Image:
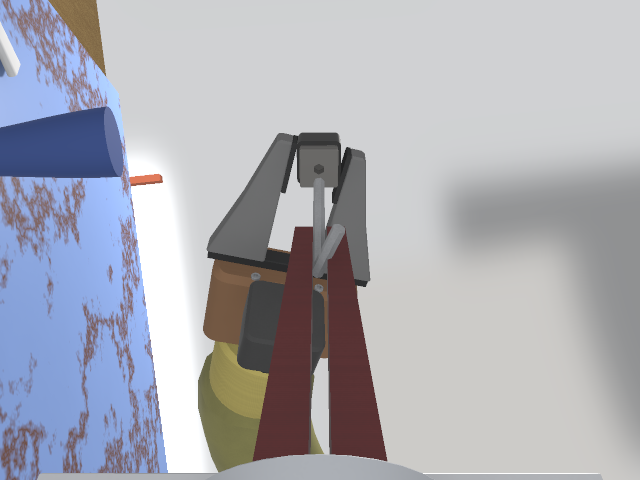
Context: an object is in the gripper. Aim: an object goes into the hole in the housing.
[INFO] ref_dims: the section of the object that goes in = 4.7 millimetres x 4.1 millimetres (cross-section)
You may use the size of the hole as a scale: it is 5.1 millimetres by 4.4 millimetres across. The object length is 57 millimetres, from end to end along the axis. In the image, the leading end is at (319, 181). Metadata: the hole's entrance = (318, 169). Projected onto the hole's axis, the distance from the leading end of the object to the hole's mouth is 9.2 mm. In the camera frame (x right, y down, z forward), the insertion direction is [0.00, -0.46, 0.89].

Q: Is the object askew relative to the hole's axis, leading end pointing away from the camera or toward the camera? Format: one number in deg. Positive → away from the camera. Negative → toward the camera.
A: -13
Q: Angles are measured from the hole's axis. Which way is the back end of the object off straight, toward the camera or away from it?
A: Away from the camera, by 13°.
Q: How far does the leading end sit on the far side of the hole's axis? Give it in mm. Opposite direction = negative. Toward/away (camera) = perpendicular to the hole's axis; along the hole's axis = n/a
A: 2
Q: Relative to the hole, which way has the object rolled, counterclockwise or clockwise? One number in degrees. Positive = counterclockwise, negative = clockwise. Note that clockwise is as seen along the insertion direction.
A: -21
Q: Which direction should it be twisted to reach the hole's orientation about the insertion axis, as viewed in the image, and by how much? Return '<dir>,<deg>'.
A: counterclockwise,21
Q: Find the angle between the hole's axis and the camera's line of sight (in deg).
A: 19 degrees
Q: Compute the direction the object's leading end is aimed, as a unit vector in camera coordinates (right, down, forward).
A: [0.00, -0.64, 0.77]
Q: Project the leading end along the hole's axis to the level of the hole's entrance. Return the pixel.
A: (319, 174)
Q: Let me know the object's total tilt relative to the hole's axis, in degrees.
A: 13 degrees
